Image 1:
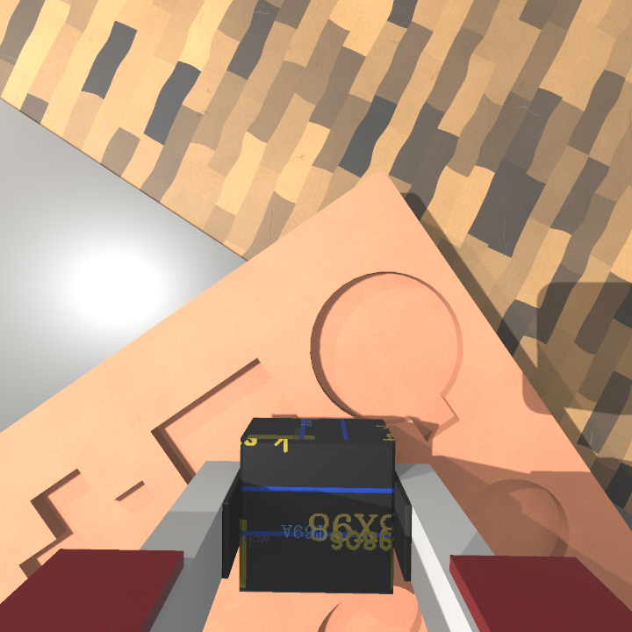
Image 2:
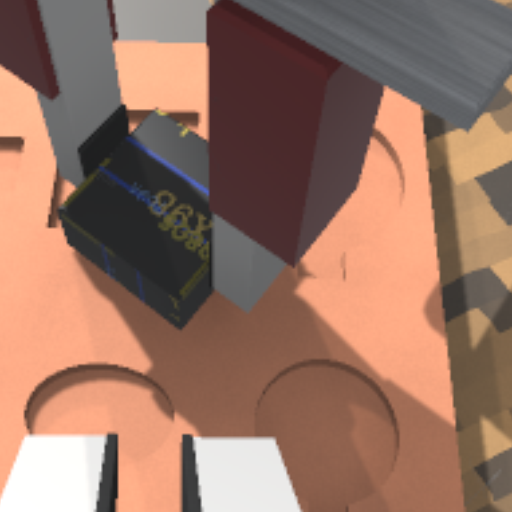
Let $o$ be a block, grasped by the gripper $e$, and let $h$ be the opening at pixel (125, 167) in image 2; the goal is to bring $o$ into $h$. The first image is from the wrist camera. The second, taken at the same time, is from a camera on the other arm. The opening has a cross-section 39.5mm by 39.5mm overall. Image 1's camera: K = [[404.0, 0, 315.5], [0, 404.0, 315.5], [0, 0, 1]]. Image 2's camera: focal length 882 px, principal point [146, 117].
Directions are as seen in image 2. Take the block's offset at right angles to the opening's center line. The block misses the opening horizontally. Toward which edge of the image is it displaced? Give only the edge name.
right

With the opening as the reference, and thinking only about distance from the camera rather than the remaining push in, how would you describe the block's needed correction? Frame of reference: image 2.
Further from the camera

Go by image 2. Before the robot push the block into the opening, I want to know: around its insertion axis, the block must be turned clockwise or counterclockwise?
Counterclockwise

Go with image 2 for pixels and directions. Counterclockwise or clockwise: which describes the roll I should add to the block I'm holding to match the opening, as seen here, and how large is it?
Counterclockwise, 35°.
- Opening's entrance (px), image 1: [240, 448]
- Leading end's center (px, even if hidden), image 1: [317, 481]
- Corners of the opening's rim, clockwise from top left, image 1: [150, 431], [257, 357], [331, 464], [224, 537]
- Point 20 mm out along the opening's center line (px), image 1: [225, 475]
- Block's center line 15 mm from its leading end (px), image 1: [316, 506]
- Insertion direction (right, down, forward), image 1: [0.01, -0.01, 1.00]
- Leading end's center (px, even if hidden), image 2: [169, 234]
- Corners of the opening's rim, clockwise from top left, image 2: [65, 107], [199, 112], [192, 234], [46, 228]
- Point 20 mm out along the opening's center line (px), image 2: [119, 129]
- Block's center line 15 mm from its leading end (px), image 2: [167, 207]
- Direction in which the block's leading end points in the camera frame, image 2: [0.06, 0.55, 0.83]
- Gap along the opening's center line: 1.9 mm
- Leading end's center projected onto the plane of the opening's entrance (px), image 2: [169, 237]
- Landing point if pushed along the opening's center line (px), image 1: [317, 478]

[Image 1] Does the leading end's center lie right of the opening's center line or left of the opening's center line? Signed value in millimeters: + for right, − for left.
24.8
